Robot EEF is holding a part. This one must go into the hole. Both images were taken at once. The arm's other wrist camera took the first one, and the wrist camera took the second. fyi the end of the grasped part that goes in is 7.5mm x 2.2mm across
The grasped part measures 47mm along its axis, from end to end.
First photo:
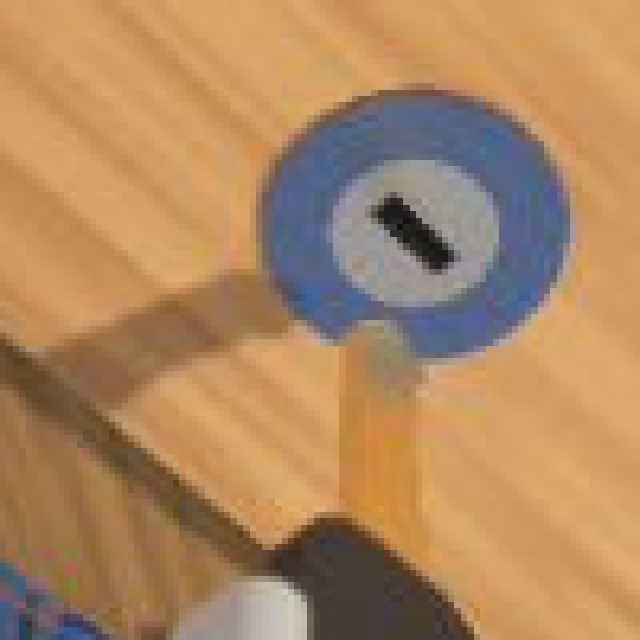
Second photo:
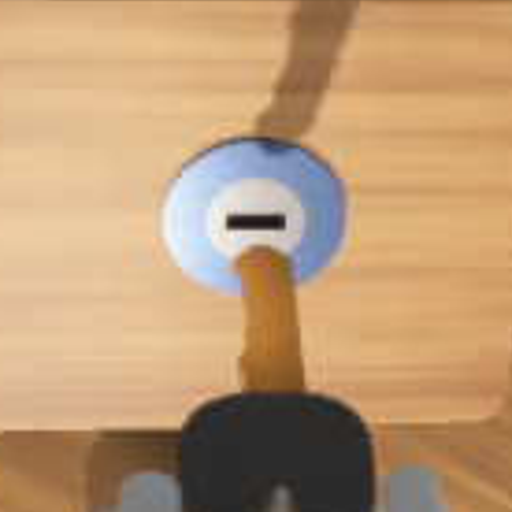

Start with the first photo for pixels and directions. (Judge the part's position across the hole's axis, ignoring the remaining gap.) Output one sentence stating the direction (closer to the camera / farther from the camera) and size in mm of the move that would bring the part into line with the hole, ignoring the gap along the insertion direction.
Move it 1.9 mm closer to the camera.

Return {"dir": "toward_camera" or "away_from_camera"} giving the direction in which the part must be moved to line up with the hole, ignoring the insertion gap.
{"dir": "toward_camera"}

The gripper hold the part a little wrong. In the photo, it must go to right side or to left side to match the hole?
Right side

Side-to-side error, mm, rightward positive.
-2.3 mm

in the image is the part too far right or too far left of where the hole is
too far left
